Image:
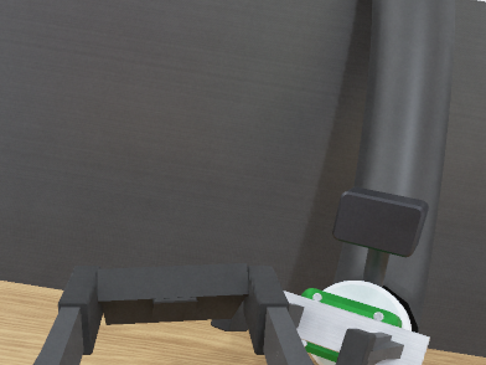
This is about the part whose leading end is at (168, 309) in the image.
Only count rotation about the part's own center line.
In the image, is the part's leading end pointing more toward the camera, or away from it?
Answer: Away
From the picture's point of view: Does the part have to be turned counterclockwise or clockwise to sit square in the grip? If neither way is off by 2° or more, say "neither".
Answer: Clockwise
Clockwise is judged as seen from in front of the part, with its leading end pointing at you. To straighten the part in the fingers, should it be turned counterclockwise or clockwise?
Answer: Counterclockwise
